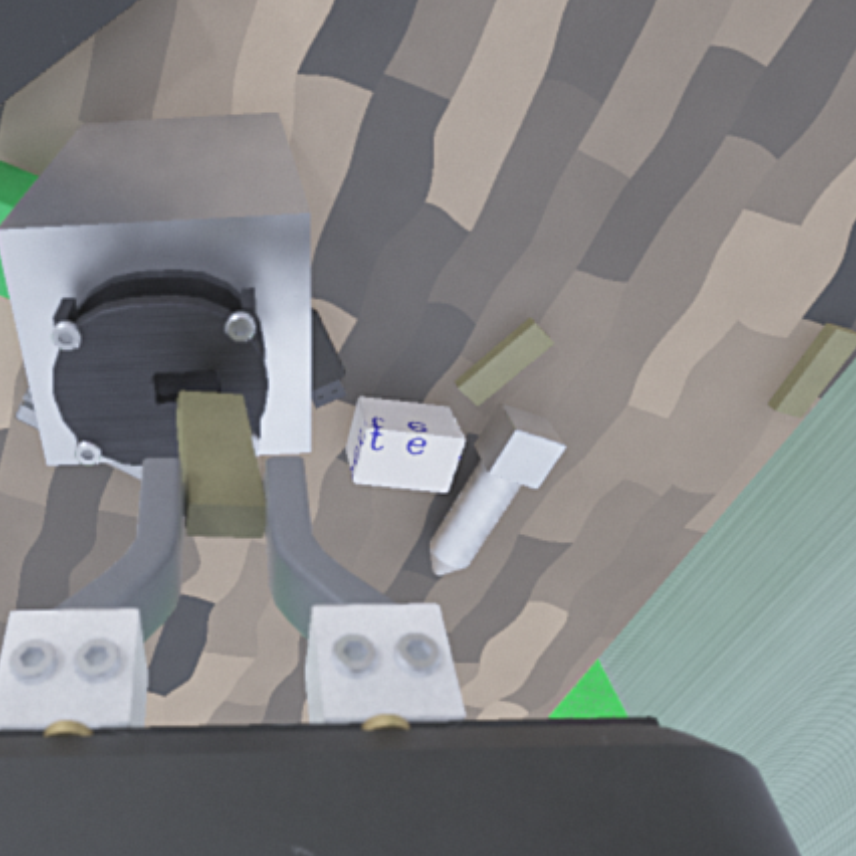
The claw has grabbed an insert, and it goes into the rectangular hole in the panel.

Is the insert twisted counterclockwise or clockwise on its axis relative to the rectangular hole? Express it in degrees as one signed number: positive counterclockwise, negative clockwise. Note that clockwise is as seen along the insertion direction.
-10
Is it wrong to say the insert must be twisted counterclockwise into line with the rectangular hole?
No
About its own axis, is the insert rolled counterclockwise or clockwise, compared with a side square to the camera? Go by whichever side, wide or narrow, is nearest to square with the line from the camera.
clockwise
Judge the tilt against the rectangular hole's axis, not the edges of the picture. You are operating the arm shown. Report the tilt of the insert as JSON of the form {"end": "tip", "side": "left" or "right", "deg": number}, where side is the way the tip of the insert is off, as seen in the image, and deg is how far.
{"end": "tip", "side": "left", "deg": 5}
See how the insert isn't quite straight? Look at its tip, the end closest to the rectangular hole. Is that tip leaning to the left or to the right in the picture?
Left
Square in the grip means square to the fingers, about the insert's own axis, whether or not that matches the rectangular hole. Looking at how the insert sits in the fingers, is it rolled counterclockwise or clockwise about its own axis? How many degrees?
clockwise, 7 deg
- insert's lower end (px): [209, 407]
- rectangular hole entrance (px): [186, 388]
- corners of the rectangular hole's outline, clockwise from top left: [152, 374], [217, 371], [219, 401], [156, 404]
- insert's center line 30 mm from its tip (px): [222, 492]
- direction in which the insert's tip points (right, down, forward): [-0.10, -0.56, 0.82]
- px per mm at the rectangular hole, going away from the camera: 4.2
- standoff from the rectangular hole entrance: 7.0 mm
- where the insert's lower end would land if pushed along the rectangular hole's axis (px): [210, 391]
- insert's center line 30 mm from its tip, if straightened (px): [206, 491]
